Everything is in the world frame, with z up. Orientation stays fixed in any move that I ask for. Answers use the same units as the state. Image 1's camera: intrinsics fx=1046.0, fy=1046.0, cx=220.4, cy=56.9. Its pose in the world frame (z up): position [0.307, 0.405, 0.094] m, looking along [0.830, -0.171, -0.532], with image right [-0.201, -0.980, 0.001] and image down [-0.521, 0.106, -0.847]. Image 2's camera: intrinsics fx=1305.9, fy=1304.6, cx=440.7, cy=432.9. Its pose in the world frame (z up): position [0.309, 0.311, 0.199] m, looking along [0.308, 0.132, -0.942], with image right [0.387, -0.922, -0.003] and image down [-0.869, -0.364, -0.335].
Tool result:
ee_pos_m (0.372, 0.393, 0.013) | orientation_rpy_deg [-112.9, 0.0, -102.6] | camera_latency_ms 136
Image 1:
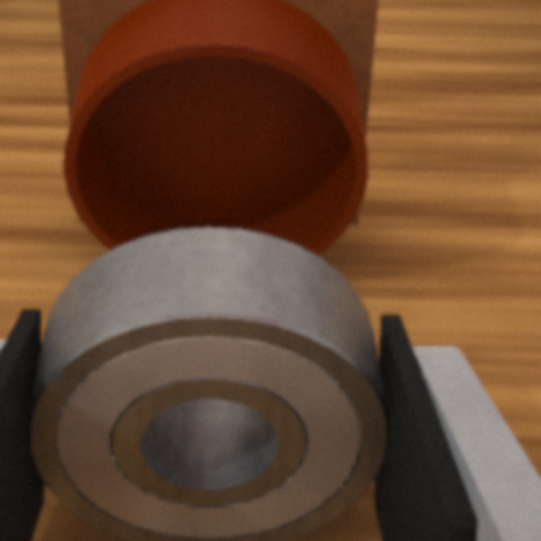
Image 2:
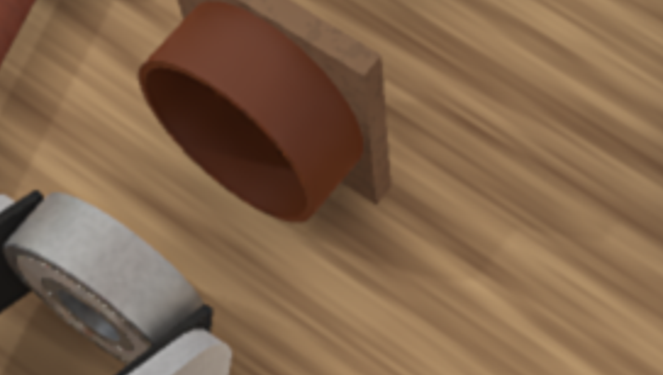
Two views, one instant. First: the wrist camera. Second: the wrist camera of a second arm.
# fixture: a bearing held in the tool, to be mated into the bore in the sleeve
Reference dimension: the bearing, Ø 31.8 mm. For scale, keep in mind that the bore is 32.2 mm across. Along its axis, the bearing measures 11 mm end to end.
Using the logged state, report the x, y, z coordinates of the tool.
(0.372, 0.393, 0.013)
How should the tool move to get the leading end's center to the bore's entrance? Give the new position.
(0.396, 0.388, 0.016)
